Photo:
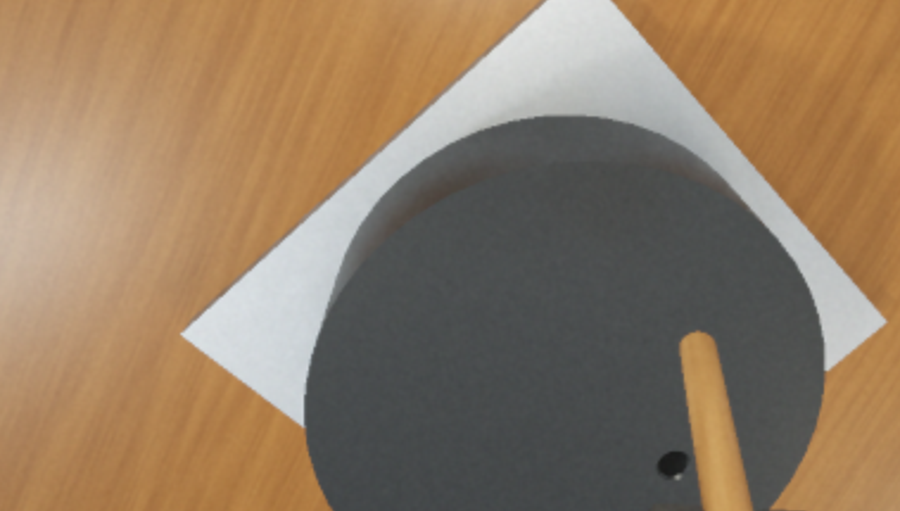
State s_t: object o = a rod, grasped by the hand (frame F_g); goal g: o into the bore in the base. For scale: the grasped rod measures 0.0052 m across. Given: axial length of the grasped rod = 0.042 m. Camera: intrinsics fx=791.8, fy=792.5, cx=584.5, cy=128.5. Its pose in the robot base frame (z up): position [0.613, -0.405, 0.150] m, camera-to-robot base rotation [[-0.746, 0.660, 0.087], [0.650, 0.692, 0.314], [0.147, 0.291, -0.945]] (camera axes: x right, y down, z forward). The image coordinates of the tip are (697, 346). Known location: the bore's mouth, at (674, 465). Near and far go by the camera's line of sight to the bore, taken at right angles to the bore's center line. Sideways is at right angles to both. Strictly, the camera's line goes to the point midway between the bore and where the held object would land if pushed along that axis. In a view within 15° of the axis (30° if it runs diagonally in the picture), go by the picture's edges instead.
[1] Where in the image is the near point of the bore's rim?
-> (669, 454)
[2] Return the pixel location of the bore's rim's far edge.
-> (678, 476)
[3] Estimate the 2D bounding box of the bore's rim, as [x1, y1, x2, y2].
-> [659, 452, 688, 478]
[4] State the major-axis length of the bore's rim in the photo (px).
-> 30
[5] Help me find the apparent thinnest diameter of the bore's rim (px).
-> 24
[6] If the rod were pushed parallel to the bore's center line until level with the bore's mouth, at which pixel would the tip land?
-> (662, 276)
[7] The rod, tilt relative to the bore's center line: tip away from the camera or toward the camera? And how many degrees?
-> 4° away
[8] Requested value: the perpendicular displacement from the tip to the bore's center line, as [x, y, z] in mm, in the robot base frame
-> [23.0, 31.5, 0.0]
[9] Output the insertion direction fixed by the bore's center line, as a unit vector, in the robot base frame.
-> [0.00, 0.00, -1.00]
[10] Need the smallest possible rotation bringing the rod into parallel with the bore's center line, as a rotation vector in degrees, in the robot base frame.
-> [-7, -8, 0]
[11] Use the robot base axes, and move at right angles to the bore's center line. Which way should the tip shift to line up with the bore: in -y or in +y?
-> +y
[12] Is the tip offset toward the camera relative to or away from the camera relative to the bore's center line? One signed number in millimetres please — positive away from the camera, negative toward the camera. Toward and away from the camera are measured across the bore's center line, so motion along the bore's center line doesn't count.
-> -37
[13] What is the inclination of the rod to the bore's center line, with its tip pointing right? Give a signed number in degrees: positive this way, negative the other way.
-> +10
